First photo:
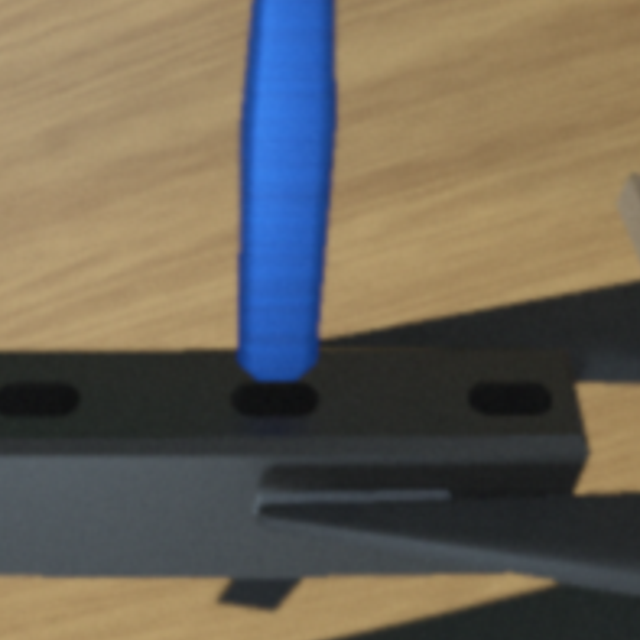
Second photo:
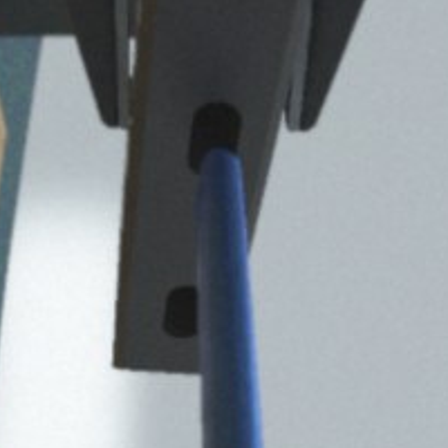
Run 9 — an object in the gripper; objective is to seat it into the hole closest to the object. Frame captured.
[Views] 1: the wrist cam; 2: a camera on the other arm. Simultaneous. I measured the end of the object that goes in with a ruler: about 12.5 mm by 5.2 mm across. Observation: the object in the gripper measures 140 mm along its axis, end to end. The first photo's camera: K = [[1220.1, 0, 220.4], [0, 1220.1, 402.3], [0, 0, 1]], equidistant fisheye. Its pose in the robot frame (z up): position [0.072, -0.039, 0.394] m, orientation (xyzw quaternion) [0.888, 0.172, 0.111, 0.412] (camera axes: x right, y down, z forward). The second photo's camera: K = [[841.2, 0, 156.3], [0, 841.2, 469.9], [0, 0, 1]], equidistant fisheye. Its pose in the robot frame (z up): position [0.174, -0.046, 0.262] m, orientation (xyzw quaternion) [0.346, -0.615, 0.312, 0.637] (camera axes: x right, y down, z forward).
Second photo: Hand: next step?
It's lined up and straight, so push it straight in.
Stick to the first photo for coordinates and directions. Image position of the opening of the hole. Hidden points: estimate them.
(275, 399)
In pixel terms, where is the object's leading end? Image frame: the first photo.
(276, 372)
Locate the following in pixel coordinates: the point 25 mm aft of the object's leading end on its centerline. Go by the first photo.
(282, 262)
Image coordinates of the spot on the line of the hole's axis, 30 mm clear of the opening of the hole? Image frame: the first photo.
(281, 270)
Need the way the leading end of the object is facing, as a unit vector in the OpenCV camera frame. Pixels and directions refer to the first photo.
[0.00, 0.61, 0.79]
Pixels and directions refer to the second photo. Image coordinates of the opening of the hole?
(214, 141)
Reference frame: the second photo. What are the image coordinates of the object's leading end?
(215, 168)
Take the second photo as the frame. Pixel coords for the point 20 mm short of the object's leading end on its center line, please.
(221, 264)
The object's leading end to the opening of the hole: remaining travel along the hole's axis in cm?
0.68 cm
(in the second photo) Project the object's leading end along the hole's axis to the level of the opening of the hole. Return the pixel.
(214, 141)
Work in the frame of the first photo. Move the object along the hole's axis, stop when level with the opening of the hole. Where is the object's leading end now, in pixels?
(275, 399)
